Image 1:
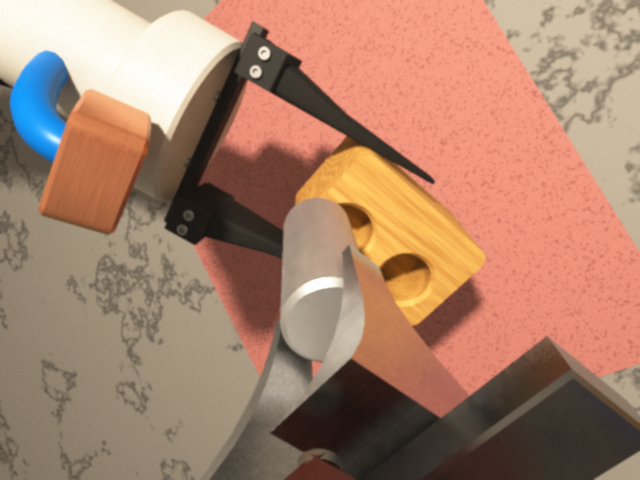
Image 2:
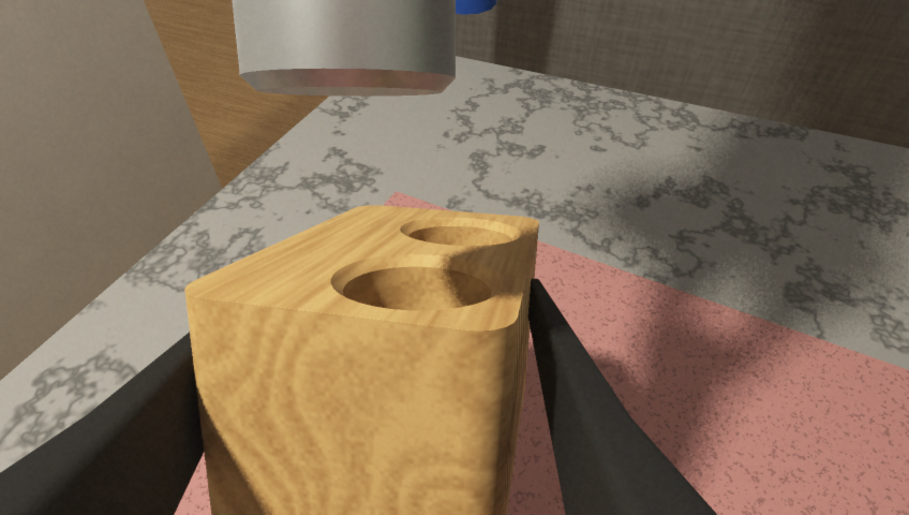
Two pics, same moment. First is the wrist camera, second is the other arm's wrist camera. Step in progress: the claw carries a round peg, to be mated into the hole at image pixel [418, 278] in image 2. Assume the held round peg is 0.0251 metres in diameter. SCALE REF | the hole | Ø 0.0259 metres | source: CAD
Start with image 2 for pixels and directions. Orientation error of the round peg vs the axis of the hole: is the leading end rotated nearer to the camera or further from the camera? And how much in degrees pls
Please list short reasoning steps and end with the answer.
If it were straight, the round peg would be seen about 91° from end-on
It's seen about 93° from end-on
Its back end leans 93 - 91 = 2° further from the camera, so its leading end points nearer to the camera
Final answer: nearer, 2°
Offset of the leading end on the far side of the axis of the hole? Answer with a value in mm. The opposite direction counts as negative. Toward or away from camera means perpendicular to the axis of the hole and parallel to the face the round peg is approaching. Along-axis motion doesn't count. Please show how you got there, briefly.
Image 2: leading end at [352, 92], hole at [418, 278]
Image 1: leading end at [316, 227], hole at [345, 233]
Let g be the gap along the axis, d the offset away from image 2's camera, and s the offset to the right in image 2
s ≈ -9.4 mm
In image 2 it looks 22.5 mm out along the axis: 0.95 g + 0.32 d + 0.02 s = 22.5
In image 1 it looks -10.2 mm across the axis (right is positive): 0.84 d - 0.55 s = -10.2
Solving: g = 30.0 mm, d = -18.3 mm
Final answer: -18.3
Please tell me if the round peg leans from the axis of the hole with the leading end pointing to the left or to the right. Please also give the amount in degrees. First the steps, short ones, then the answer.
Leading end at [352, 92]
10 mm back along its center line: [347, 2]
If it were straight, that would be at [350, 1]
The difference has a component of 3.1 px to the left
At about 8.76 px/mm, that's 3.1 / 8.76 = 0.4 mm
Its back end leans asin(0.4 / 10) = 2° that way, so its leading end points to the right
Final answer: right, 2°
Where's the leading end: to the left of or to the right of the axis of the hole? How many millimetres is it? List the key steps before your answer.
Leading end at [352, 92], hole at [418, 278]
Gap along the axis ≈ 30.1 mm
Pushed straight in, it lands at [356, 321]
Its miss has a component of 60.6 px to the left
Scale that way ≈ 6.42 px/mm
Offset = 60.6 / 6.42 = 9.4 mm
Final answer: left, 9.4 mm
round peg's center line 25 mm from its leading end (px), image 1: [320, 255]
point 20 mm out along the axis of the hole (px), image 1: [348, 252]
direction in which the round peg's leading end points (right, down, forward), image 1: [-0.06, -0.39, 0.92]
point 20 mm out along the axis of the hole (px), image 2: [420, 162]
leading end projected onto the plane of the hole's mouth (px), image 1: [315, 201]
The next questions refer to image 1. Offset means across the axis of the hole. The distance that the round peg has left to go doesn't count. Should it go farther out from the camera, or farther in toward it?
Farther out from the camera, 17.3 mm.
